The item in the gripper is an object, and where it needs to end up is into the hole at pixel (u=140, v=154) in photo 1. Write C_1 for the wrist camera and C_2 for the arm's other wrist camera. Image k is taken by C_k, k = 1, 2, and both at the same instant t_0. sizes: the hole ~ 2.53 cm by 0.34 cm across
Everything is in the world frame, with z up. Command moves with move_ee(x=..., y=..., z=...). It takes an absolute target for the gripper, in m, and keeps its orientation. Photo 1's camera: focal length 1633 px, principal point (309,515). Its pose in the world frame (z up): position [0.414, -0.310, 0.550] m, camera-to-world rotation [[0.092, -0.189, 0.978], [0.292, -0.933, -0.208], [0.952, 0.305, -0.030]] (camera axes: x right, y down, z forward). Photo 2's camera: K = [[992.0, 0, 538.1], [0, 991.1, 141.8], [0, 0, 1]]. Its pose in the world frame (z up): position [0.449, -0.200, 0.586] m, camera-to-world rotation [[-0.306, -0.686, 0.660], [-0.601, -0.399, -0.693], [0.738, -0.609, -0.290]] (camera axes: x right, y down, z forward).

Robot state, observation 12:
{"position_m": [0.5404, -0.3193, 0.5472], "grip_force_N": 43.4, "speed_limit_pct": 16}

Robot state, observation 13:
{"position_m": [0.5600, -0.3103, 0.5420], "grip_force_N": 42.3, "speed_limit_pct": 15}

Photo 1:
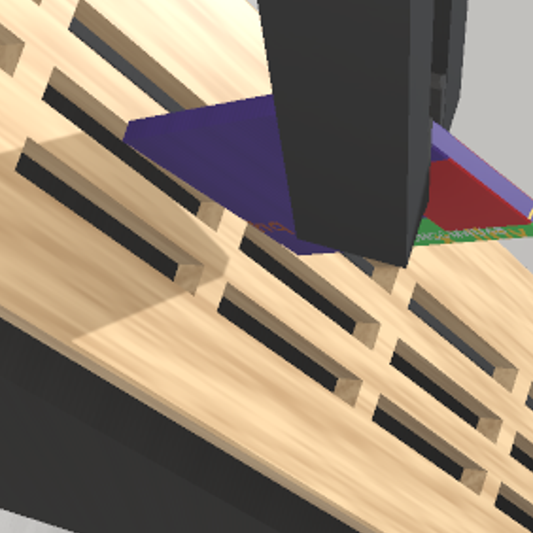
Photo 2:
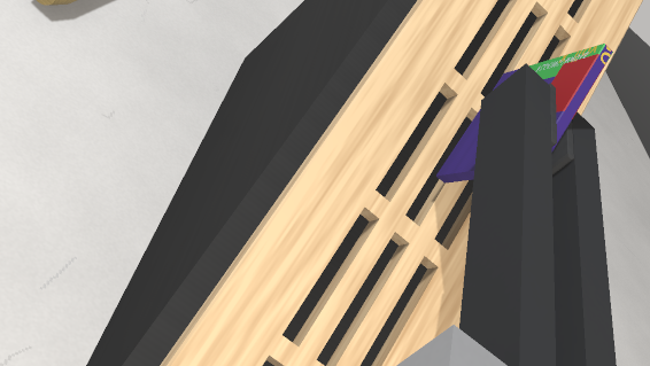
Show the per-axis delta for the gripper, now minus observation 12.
[0.0196, 0.0090, -0.0052]
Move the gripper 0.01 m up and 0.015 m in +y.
move_ee(x=0.5600, y=-0.2953, z=0.5520)
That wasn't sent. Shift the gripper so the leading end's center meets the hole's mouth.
move_ee(x=0.5557, y=-0.3089, z=0.5347)
